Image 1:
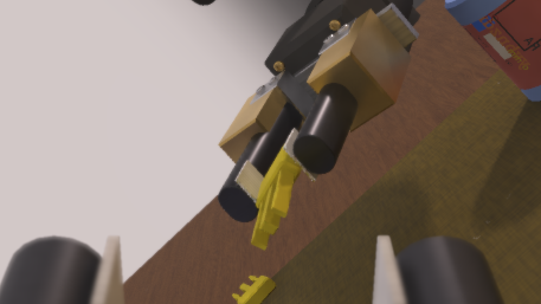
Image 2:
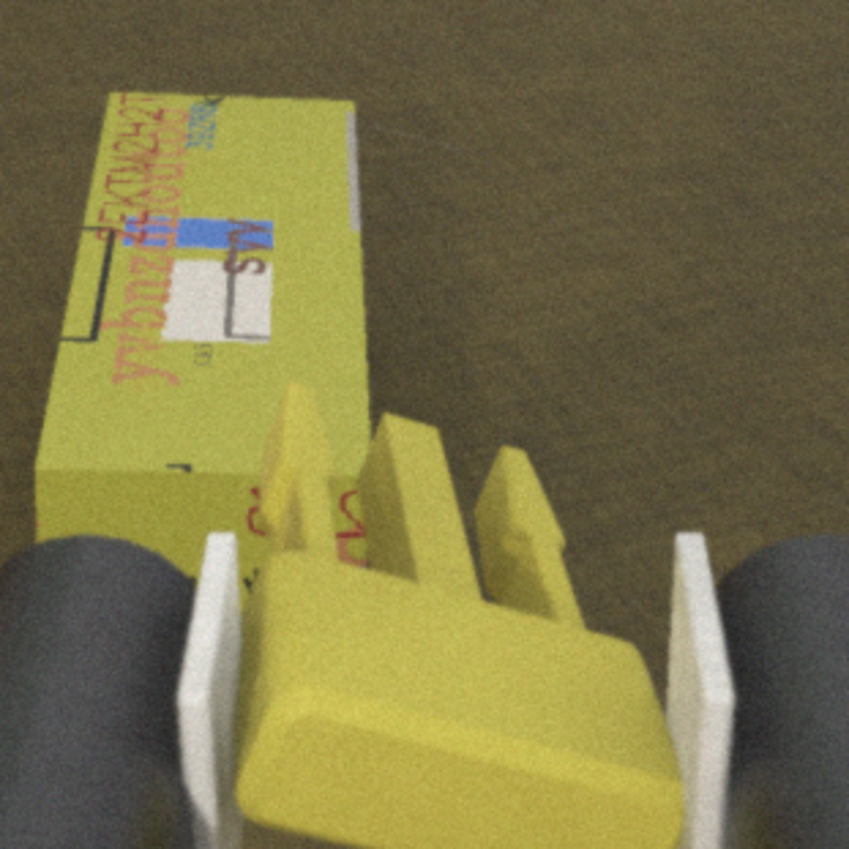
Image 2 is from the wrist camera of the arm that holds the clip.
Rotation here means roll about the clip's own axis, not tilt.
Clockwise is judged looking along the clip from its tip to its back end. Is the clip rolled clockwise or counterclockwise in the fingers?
Counterclockwise
